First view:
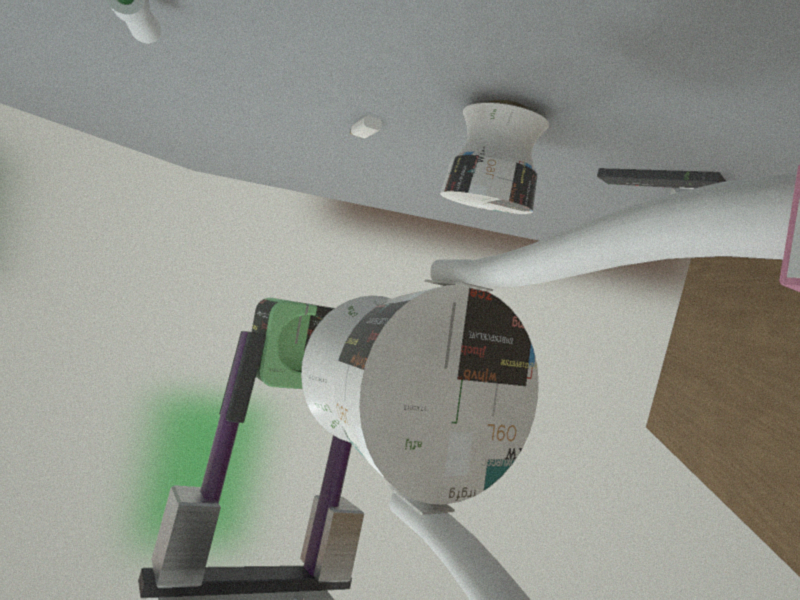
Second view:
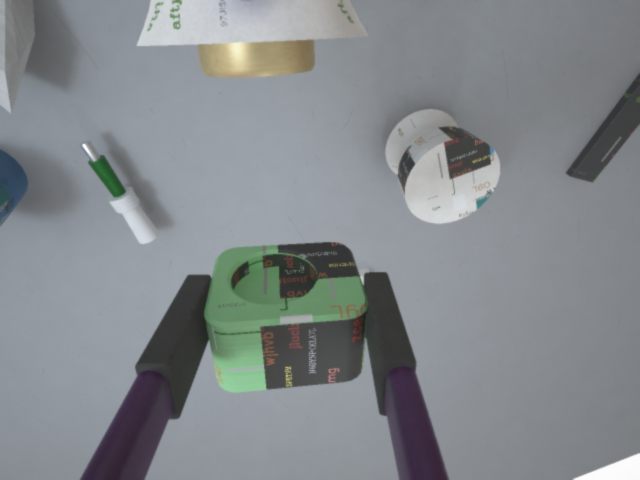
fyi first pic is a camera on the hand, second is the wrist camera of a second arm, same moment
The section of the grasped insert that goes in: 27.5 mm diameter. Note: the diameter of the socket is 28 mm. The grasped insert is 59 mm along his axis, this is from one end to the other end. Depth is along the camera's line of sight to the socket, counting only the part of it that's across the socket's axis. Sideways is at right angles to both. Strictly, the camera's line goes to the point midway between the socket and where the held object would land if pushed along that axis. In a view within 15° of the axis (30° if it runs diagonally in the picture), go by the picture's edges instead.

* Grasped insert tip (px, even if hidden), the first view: (365, 366)
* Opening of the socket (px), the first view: (307, 344)
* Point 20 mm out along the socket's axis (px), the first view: (323, 350)
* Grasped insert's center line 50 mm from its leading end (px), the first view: (440, 388)
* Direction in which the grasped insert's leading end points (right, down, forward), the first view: [-0.49, 0.00, 0.87]
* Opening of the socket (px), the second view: (274, 274)
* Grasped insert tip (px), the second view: (259, 71)
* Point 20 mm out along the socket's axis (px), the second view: (270, 220)
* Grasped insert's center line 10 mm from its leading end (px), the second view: (255, 25)
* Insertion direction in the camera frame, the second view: [-0.01, 0.87, 0.50]
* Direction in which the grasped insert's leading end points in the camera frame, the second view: [0.04, 0.89, 0.45]
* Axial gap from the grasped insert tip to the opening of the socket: 61.5 mm
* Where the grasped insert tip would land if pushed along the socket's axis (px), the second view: (273, 274)
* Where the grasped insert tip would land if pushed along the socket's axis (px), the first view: (307, 344)
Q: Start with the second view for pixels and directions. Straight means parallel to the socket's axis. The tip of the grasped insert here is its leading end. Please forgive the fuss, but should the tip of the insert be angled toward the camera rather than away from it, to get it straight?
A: No
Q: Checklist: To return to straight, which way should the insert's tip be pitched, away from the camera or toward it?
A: The tip should be pitched 3° away from the camera.
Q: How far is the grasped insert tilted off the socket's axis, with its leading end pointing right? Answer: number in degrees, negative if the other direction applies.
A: +2
